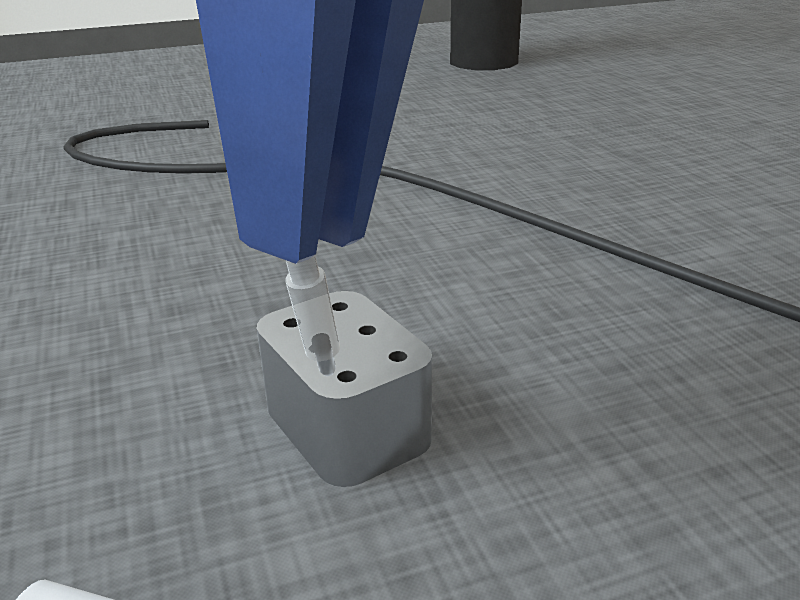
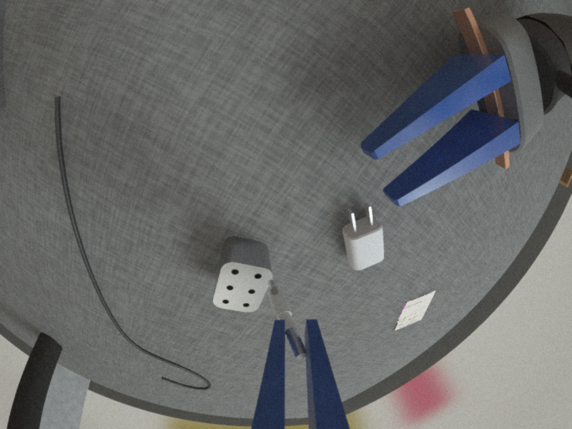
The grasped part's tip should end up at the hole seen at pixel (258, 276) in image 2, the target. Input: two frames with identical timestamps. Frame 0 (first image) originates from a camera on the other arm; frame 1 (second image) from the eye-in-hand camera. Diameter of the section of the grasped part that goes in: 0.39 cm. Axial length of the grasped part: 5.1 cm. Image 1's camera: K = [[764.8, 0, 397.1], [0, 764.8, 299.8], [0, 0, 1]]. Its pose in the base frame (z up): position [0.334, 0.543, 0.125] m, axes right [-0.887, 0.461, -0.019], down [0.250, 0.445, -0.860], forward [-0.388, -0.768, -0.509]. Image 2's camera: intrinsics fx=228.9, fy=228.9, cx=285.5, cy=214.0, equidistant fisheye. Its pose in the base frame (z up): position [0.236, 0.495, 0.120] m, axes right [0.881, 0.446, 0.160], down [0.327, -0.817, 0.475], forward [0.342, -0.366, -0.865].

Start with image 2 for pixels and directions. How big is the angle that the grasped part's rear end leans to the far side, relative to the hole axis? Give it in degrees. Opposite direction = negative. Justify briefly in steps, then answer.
If it were straight, the grasped part would be seen about 45° from end-on
It's seen about 47° from end-on
Its rear end leans 47 - 45 = 2° to the far side, so its tip points to the near side
So: +2

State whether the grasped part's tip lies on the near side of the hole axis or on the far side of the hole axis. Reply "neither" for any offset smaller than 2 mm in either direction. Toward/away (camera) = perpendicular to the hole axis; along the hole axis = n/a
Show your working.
Image 2: tip at (270, 280), hole at (258, 276)
Image 1: tip at (328, 372), hole at (346, 376)
Let g be the gap along the axis, d the offset away from image 2's camera, and s the offset to the right in image 2
s ≈ 6.8 mm
In image 2 it looks 3.3 mm out along the axis: 0.69 g + 0.72 d - 0.03 s = 3.3
In image 1 it looks -4.0 mm across the axis (right is positive): -0.77 d - 0.64 s = -4.0
Solving: g = 5.6 mm, d = -0.5 mm
So: neither

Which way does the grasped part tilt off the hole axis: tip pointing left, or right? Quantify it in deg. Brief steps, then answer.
Tip at (270, 280)
50 mm back along its center line: (300, 354)
If it were straight, that would be at (283, 357)
The difference has a component of 18.4 px right
At about 2.26 px/mm, that's 18.4 / 2.26 = 8.1 mm
Its rear end leans asin(8.1 / 50) = 9° that way, so its tip points left
So: 9° left

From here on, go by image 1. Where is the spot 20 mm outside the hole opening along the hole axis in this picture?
(342, 302)

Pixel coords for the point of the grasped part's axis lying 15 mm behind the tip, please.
(315, 320)

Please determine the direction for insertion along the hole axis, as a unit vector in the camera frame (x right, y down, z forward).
[0.02, 0.86, 0.51]

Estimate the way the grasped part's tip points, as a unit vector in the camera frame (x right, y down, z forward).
[0.12, 0.78, 0.61]

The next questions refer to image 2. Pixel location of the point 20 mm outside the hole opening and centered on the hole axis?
(260, 301)

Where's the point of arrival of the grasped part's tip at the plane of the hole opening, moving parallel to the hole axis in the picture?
(269, 274)

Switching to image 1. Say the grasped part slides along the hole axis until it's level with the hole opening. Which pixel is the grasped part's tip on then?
(330, 392)

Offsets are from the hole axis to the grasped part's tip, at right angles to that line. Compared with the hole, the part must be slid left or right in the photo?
Right

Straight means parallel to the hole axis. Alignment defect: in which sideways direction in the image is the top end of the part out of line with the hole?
Left
